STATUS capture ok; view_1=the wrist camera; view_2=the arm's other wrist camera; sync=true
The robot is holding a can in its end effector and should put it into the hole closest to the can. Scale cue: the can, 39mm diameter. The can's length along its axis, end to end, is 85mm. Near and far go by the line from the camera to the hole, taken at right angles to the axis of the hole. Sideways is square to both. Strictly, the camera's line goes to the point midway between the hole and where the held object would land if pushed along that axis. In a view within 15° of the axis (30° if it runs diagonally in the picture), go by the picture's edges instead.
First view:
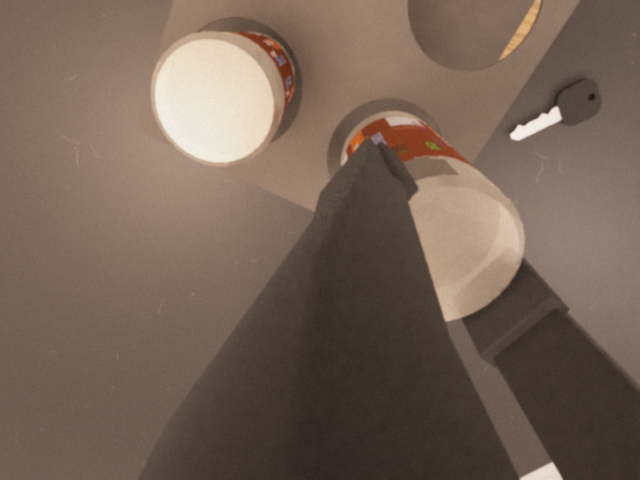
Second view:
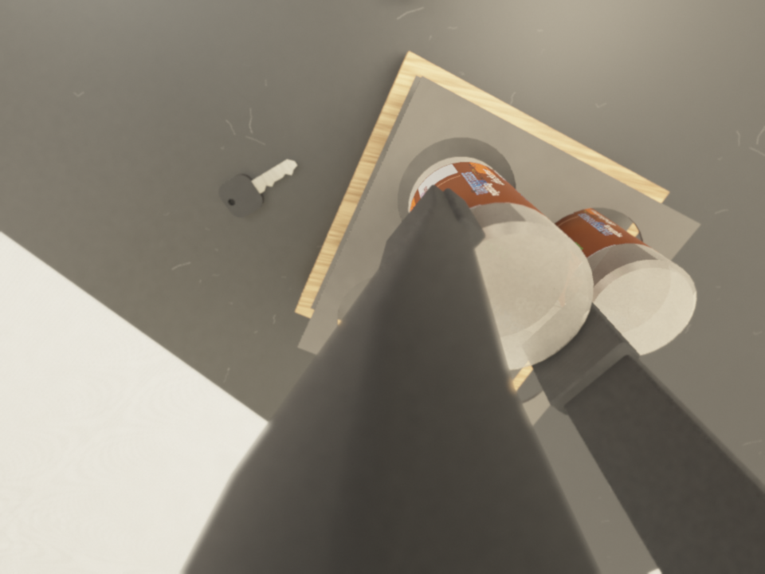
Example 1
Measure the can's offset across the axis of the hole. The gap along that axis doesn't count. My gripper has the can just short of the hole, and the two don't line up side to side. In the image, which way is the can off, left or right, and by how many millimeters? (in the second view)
Left, 1 mm

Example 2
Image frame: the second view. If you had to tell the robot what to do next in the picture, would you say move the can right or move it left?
I'd say move it right.

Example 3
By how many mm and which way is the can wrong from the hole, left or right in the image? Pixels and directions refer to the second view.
1 mm left

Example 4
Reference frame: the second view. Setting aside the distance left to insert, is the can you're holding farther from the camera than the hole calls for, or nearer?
Farther

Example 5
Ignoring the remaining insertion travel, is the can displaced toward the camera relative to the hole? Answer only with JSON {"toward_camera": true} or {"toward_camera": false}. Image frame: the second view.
{"toward_camera": false}
